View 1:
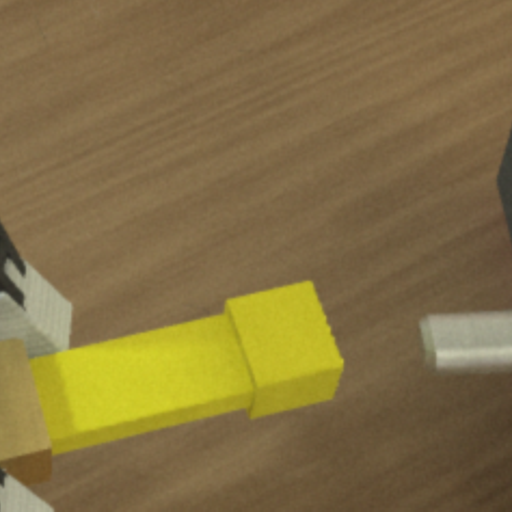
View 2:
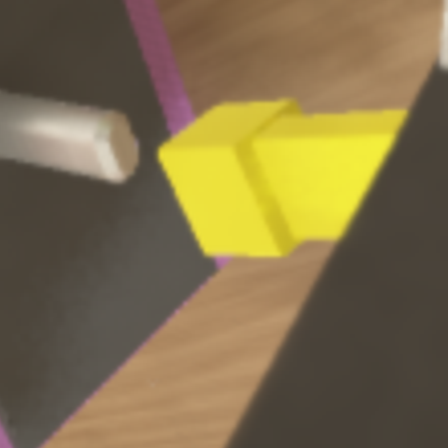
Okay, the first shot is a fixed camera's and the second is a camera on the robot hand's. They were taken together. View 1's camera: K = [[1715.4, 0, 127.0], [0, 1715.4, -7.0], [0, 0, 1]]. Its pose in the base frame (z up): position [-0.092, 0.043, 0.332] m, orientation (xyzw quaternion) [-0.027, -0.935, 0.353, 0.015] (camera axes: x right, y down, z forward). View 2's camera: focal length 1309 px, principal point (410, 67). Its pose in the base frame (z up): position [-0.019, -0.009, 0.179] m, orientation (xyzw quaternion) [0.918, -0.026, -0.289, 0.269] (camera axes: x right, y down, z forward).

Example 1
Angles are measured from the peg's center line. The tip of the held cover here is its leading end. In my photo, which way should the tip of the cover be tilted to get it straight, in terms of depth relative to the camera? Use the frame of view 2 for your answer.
Toward the camera

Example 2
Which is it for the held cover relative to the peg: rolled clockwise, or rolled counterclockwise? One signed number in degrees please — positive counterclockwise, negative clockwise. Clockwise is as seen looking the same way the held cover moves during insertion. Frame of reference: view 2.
-3

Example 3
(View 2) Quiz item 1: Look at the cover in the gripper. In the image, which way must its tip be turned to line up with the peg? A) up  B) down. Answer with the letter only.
A

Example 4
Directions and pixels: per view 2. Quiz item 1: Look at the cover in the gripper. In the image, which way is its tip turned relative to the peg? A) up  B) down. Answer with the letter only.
B

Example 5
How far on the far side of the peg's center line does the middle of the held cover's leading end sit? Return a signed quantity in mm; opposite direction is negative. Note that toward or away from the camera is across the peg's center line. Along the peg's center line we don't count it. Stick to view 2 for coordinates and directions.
1

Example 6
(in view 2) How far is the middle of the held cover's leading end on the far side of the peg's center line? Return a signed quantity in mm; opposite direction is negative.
1
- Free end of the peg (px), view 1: (421, 345)
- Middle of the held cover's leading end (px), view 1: (322, 339)
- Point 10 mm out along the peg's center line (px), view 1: (362, 348)
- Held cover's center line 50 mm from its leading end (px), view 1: (31, 409)
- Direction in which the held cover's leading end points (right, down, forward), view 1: [0.96, -0.18, 0.20]
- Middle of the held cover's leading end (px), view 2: (212, 178)
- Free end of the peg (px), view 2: (123, 148)
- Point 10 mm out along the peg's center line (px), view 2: (175, 158)
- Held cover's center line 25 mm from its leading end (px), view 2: (346, 176)
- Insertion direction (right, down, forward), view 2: [-0.83, -0.11, 0.55]
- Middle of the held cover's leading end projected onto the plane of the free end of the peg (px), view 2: (125, 160)
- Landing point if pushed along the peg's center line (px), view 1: (419, 334)
